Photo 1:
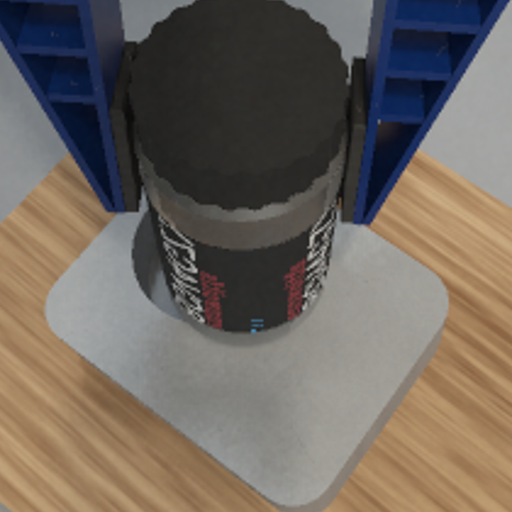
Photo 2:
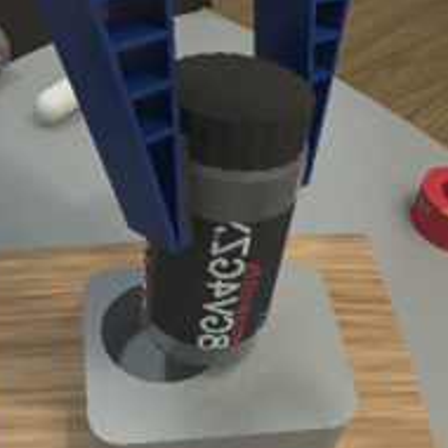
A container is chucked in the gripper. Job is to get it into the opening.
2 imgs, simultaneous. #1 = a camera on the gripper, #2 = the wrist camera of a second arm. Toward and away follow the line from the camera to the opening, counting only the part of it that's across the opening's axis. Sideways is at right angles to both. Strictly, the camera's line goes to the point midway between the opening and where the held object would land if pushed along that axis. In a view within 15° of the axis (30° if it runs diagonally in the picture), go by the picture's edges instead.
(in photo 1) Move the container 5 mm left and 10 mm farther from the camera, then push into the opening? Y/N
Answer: No. Swing the container's rear end 7° left, pivoting on its lower end. Then make that move, and push it straight in.
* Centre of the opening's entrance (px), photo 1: [212, 246]
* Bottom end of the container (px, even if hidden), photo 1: [247, 271]
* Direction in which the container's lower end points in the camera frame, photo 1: [-0.12, 0.48, 0.87]
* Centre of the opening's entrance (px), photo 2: [162, 329]
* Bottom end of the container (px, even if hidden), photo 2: [202, 322]
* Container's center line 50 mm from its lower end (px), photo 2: [222, 186]
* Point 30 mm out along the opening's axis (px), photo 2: [166, 265]
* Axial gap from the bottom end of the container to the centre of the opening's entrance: 4 mm
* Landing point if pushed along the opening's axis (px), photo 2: [201, 329]
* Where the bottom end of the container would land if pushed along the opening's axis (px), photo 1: [248, 276]

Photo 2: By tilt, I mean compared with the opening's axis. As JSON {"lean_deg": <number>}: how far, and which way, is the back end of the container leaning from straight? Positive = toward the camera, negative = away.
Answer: {"lean_deg": -7}
